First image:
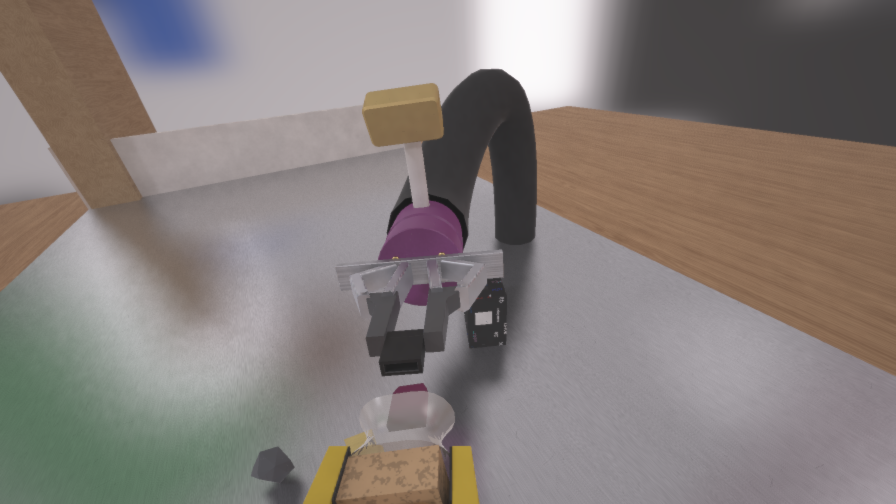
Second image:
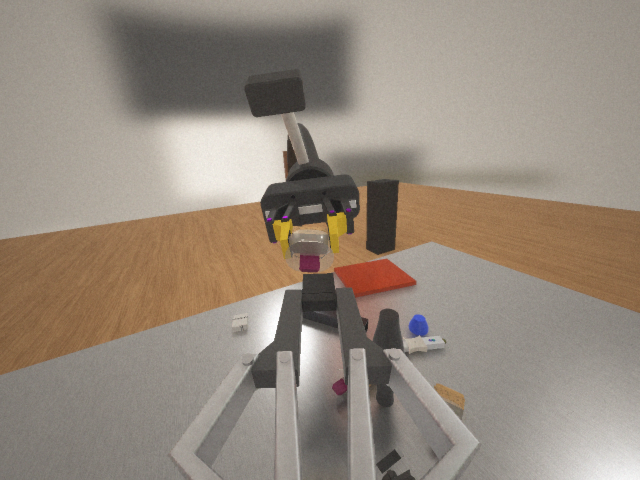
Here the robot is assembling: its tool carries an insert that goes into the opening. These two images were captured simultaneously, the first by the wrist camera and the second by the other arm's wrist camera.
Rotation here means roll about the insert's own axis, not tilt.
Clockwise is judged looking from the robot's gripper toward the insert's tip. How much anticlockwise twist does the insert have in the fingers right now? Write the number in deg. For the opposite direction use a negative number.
10
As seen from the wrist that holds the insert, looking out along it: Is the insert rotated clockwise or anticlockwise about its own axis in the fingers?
anticlockwise
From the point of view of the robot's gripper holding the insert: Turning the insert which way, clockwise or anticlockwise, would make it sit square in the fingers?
clockwise
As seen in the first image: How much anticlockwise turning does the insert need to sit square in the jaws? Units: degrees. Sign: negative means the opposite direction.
-10
